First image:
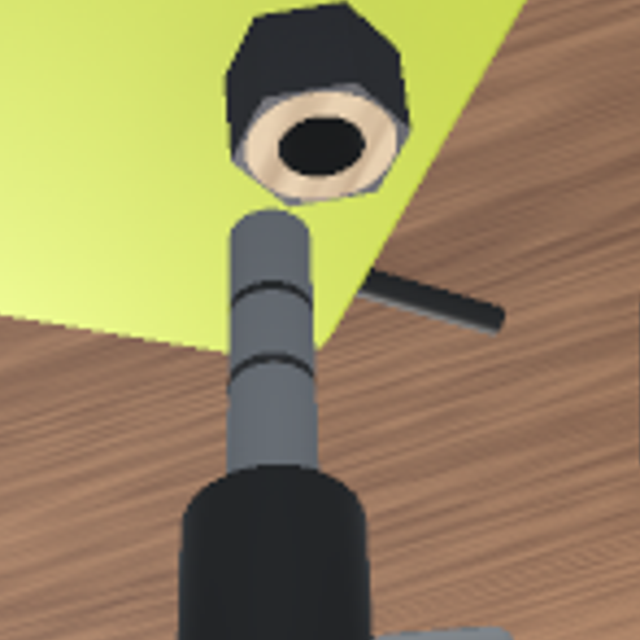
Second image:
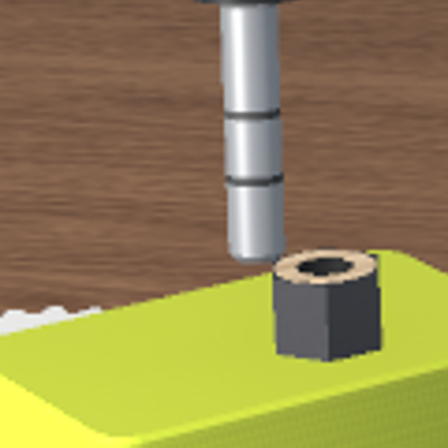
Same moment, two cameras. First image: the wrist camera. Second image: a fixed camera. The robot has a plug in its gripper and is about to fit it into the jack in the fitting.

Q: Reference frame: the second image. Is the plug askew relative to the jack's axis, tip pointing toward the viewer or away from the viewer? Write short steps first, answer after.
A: If it were straight, the plug would be seen about 72° from end-on
It's seen about 79° from end-on
Its back end leans 79 - 72 = 7° away from the viewer, so its tip points toward the viewer
So: toward

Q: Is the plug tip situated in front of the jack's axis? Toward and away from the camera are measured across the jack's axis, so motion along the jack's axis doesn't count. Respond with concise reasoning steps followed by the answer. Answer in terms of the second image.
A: The second image: tip at (257, 259), jack at (325, 266)
The first image: tip at (269, 231), jack at (321, 146)
Let g be the gap along the axis, d the offset away from the second image's camera, and s the offset to the right in the second image
s ≈ -7.7 mm
In the second image it looks 1.2 mm out along the axis: 0.95 g + 0.32 d = 1.2
In the first image it looks 6.1 mm out along the axis: 0.72 g - 0.57 d - 0.4 s = 6.1
Solving: g = 2.1 mm, d = -2.6 mm
So: yes

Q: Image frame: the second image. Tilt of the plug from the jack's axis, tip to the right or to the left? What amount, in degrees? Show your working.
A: Tip at (257, 259)
20 mm back along its center line: (251, 85)
If it were straight, that would be at (247, 90)
The difference has a component of 4.0 px to the right
At about 8.95 px/mm, that's 4.0 / 8.95 = 0.4 mm
Its back end leans asin(0.4 / 20) = 1° that way, so its tip points to the left
So: left, 1 degree
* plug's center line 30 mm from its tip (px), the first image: (274, 528)
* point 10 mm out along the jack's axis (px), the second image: (320, 183)
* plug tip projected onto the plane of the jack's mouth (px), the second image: (258, 277)
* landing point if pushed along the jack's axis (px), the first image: (267, 211)

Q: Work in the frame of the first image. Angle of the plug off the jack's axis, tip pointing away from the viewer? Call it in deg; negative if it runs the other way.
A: +6
